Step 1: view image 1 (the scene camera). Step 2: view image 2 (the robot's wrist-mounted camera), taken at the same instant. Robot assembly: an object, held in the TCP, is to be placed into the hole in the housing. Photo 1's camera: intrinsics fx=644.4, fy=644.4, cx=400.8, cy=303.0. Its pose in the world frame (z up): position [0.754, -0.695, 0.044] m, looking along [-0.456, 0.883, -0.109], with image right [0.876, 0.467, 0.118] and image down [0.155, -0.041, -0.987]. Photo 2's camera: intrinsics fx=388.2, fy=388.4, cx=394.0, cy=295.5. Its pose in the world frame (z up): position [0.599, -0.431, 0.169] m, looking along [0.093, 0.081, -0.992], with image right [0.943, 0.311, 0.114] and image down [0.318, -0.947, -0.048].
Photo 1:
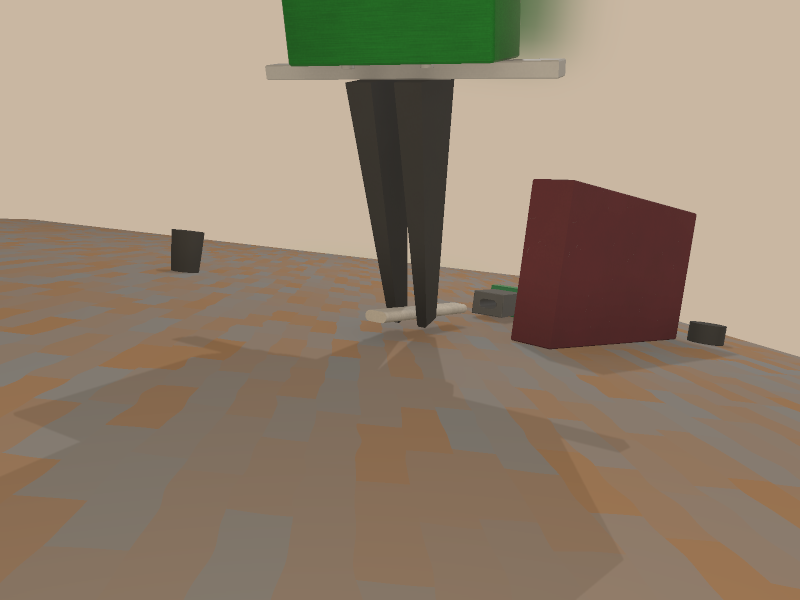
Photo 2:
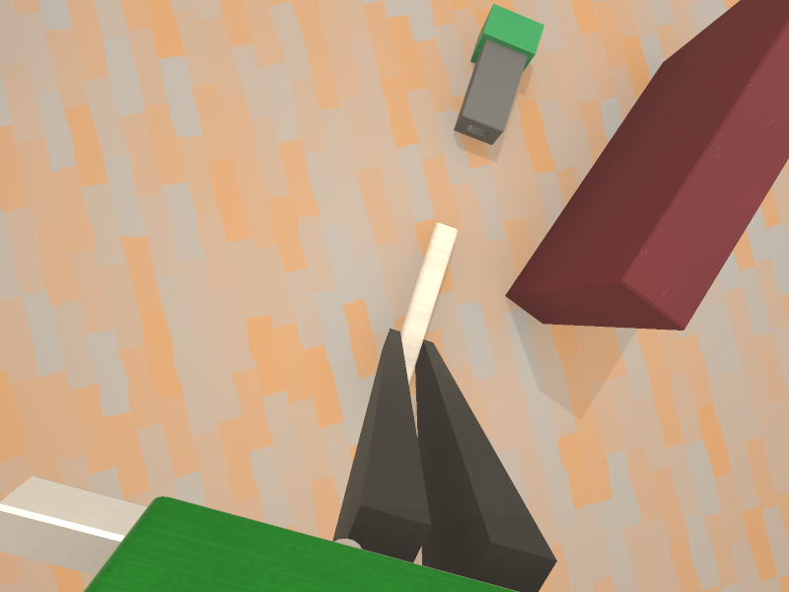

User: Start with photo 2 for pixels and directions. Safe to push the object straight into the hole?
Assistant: Yes. It's lined up and straight, so guide it straight in.

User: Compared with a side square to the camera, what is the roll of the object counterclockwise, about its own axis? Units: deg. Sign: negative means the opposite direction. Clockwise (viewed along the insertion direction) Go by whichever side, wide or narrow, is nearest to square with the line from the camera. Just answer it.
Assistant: -10
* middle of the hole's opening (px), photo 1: (487, 303)
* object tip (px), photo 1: (458, 307)
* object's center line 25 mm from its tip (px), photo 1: (438, 309)
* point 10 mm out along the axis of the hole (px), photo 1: (481, 304)
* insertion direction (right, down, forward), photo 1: [0.47, -0.04, 0.88]
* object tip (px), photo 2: (446, 227)
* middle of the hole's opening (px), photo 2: (477, 131)
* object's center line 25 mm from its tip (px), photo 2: (429, 282)
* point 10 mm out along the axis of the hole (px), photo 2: (470, 152)
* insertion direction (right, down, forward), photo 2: [0.31, -0.95, 0.08]
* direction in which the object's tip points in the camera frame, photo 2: [0.31, -0.95, 0.09]
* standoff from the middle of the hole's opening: 45 mm
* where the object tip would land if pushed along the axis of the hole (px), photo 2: (477, 131)
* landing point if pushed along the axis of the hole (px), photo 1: (487, 304)

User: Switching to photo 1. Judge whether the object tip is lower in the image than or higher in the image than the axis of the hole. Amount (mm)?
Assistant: 0 mm
